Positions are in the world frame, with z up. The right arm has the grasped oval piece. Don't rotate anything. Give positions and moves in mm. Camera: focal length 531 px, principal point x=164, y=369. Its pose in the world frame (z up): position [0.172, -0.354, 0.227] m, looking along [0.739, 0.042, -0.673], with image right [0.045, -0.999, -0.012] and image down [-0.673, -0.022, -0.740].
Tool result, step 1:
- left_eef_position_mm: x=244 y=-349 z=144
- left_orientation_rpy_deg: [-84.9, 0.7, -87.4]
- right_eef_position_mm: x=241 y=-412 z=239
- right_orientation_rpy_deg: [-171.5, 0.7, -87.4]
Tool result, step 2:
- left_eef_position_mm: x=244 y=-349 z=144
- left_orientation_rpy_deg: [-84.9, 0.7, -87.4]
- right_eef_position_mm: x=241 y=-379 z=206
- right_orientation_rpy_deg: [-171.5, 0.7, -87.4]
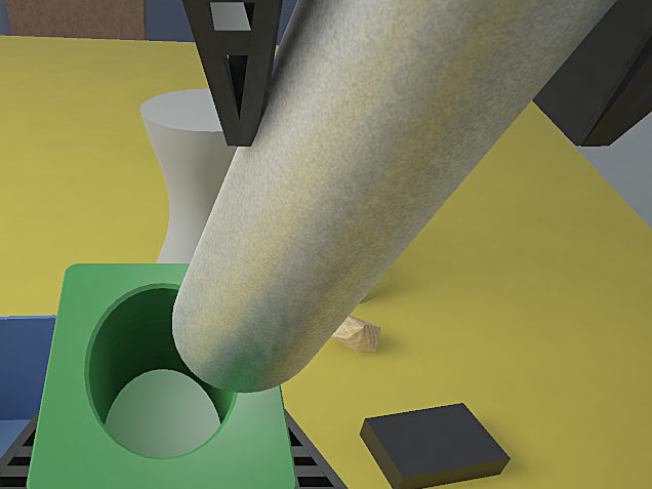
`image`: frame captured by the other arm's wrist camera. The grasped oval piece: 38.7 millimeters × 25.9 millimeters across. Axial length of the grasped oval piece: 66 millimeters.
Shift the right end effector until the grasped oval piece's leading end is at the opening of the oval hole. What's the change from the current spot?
x=-6 y=16 z=-7
